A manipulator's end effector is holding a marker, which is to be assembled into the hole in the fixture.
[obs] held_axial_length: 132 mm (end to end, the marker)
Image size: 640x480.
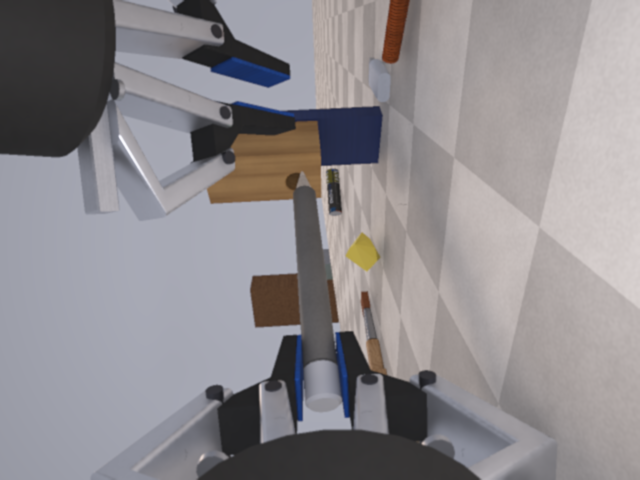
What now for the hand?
Shift the marker 3 mm left and 7 mm to the far side. Then slide it straight in.
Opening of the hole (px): [296, 182]
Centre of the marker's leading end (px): [302, 172]
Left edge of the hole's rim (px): [285, 183]
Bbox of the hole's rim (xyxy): [285, 173, 307, 191]
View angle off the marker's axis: 33.6°
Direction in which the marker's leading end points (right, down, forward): [-0.08, -0.68, 0.73]
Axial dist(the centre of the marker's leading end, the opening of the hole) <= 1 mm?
Yes
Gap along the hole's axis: 0 mm
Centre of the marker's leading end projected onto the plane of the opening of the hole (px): [302, 171]
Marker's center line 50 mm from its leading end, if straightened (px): [305, 235]
